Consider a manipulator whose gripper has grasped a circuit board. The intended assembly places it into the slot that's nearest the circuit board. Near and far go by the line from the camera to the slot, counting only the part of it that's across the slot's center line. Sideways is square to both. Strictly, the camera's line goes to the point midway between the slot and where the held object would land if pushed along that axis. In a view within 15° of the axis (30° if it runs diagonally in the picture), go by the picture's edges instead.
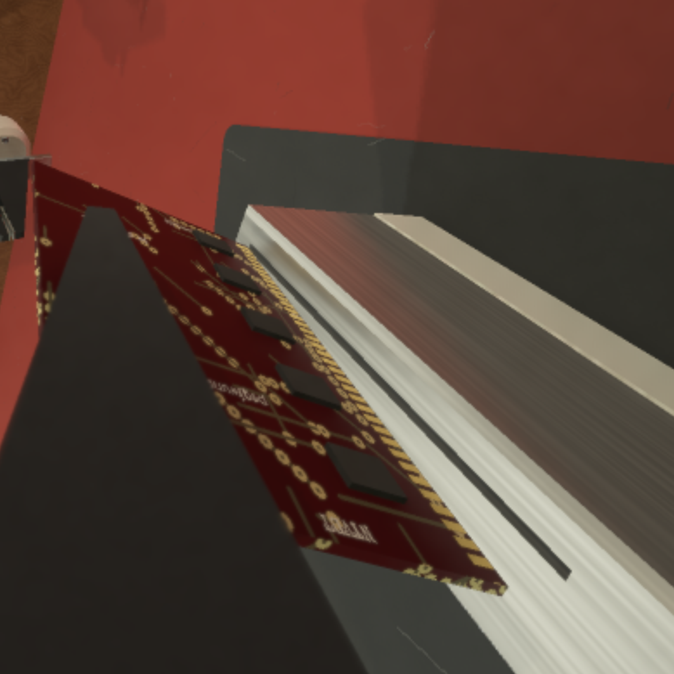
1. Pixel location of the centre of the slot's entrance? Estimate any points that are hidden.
[355, 355]

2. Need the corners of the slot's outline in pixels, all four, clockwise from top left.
[252, 245], [562, 560], [555, 571], [250, 252]

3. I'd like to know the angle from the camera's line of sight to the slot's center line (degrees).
43.2°

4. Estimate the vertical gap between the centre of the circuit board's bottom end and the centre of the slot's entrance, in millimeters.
8.9 mm

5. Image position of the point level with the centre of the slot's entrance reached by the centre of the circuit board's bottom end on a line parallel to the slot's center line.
[361, 355]

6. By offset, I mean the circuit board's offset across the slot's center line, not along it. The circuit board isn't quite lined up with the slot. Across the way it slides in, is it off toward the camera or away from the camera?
toward

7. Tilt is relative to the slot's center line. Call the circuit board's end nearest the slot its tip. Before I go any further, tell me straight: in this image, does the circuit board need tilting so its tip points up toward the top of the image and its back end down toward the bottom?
Yes

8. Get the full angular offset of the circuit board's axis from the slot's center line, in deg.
16.0°
